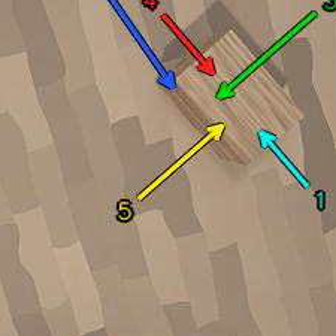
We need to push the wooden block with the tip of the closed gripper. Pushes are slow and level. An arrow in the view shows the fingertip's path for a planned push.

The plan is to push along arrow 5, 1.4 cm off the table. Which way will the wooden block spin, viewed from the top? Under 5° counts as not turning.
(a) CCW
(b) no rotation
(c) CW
a
